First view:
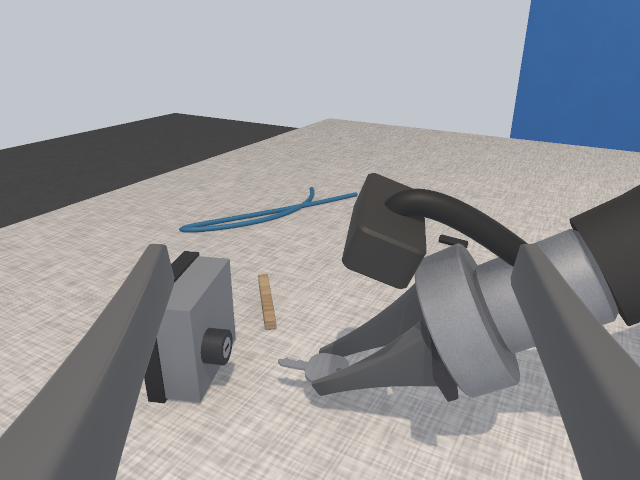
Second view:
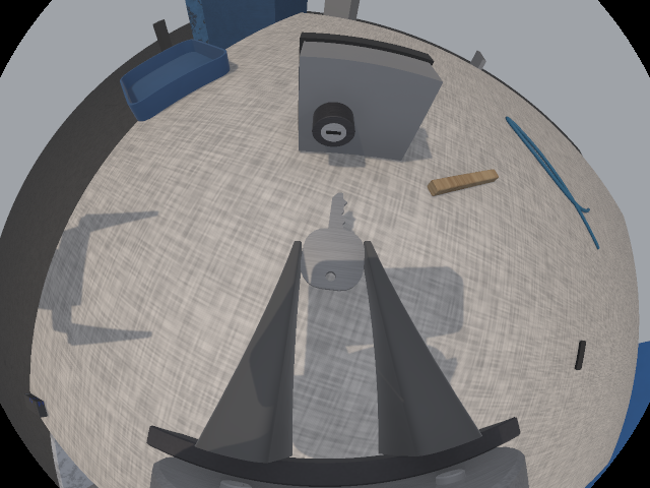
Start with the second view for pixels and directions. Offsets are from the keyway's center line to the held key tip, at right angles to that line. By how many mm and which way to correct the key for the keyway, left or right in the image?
3 mm left

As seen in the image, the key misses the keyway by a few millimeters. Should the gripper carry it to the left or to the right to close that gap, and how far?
To the left, 3 mm

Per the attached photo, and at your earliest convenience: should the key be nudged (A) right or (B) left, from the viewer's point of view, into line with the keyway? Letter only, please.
B

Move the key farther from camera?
No

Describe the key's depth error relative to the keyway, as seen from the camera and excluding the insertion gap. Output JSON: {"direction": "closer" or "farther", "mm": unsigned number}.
{"direction": "farther", "mm": 10}

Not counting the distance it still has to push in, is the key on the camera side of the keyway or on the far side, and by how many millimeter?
On the far side, 10 mm.

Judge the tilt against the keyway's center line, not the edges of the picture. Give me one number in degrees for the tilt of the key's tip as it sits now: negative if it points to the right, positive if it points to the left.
-7°

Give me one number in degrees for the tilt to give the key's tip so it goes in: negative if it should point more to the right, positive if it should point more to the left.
+7°

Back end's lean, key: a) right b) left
b
